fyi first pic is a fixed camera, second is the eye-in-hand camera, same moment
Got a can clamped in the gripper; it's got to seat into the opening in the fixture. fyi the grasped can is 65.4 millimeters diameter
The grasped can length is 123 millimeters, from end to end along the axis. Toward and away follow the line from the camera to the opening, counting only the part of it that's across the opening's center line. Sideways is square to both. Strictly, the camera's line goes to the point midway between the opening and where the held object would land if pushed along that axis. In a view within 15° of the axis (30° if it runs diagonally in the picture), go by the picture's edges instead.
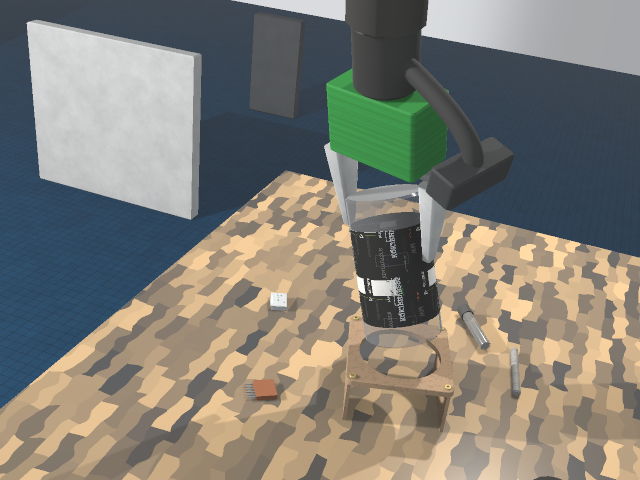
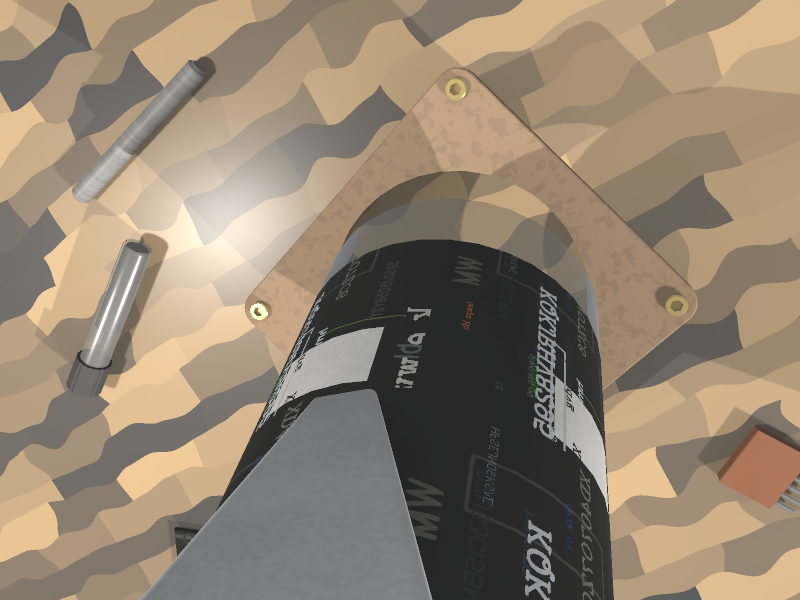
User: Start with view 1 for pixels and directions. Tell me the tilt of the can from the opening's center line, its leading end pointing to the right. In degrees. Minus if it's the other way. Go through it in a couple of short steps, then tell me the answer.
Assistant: Leading end at (403, 334)
50 mm back along its center line: (396, 278)
If it were straight, that would be at (412, 284)
The difference has a component of 17.4 px to the left
At about 1.22 px/mm, that's 17.4 / 1.22 = 14.3 mm
Its rear end leans asin(14.3 / 50) = 17° that way, so its leading end points to the right
Answer: 17
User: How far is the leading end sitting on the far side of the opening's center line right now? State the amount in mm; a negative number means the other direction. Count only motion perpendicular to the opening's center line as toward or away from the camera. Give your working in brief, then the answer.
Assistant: View 1: leading end at (403, 334), opening at (400, 352)
View 2: leading end at (458, 314), opening at (456, 301)
Let g be the gap along the axis, d the offset away from view 1's camera, and s the offset to the right in view 1
s ≈ 0.2 mm
In view 1 it looks 16.2 mm out along the axis: 0.81 g + 0.58 d = 16.2
In view 2 it looks 2.5 mm out along the axis: 0.32 g + 0.88 d - 0.36 s = 2.5
Solving: g = 24.2 mm, d = -5.9 mm
Answer: -5.9
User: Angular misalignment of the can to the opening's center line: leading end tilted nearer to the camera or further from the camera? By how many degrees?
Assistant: 12° nearer
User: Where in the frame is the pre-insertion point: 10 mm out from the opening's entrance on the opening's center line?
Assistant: (401, 343)
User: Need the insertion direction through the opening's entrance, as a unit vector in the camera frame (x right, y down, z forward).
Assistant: [-0.10, 0.88, 0.47]
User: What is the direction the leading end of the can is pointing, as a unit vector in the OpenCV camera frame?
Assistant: [0.15, 0.96, 0.23]
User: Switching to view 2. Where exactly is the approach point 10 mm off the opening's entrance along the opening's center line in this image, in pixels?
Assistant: (450, 311)
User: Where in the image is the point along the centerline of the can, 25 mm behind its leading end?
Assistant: (443, 384)
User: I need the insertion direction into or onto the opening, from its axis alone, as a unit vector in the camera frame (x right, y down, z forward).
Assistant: [0.23, -0.27, 0.93]
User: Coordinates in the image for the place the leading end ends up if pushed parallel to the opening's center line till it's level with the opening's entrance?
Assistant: (471, 288)
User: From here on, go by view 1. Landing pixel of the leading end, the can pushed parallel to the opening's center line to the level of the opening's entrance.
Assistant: (399, 356)
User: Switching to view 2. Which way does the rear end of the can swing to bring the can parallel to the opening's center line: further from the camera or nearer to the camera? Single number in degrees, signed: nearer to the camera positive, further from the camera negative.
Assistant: 18
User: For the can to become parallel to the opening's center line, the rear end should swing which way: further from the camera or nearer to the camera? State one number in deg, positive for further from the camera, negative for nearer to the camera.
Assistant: -18
